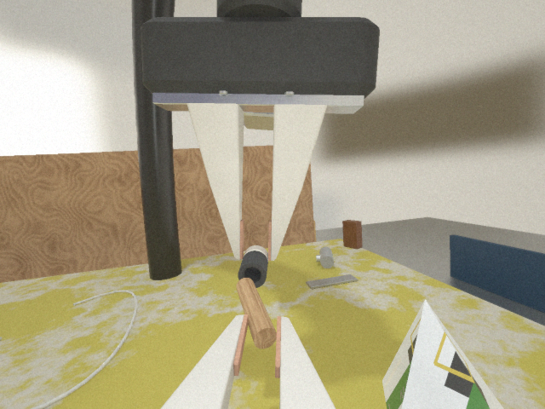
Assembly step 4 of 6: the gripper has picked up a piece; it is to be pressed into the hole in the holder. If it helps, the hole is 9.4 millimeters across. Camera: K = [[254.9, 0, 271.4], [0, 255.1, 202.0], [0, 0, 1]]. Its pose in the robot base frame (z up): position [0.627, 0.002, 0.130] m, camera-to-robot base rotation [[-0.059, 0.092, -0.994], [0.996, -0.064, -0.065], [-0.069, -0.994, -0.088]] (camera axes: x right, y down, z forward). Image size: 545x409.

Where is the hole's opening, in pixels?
(252, 275)
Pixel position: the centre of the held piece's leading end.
(245, 285)
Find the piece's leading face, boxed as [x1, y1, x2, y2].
[236, 277, 253, 293]
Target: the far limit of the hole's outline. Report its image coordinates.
(250, 283)
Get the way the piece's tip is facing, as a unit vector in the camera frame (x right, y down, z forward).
[-0.31, -0.24, 0.92]
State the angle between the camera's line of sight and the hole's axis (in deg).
32 deg
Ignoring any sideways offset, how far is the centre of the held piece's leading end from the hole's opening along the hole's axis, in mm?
7 mm
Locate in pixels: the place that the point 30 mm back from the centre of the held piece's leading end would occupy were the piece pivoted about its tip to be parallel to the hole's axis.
(233, 328)
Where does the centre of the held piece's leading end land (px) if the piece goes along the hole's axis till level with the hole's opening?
(246, 278)
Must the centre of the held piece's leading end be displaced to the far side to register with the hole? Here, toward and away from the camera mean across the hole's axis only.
no
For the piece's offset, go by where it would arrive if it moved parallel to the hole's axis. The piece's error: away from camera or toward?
Away from the camera.
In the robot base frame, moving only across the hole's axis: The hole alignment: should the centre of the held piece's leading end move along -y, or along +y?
+y
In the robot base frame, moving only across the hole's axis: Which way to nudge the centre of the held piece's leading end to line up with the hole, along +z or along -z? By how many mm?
+z, 1 mm
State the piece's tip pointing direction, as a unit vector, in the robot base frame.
[-0.92, -0.35, 0.17]
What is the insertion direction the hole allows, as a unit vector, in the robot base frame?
[-0.99, 0.00, 0.17]
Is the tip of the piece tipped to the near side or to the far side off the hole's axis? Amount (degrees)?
far side, 6 deg
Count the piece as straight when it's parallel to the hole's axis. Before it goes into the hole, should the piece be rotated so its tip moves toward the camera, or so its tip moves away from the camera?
It should be rotated so its tip moves toward the camera.
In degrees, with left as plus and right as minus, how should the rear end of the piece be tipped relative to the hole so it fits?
+20°
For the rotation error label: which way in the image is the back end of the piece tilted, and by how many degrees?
Right, 20°
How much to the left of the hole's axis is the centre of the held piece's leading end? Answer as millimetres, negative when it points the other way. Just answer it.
2
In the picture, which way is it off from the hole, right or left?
left
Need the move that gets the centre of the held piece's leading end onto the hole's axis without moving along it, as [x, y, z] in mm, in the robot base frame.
[0.2, 3.0, 1.3]
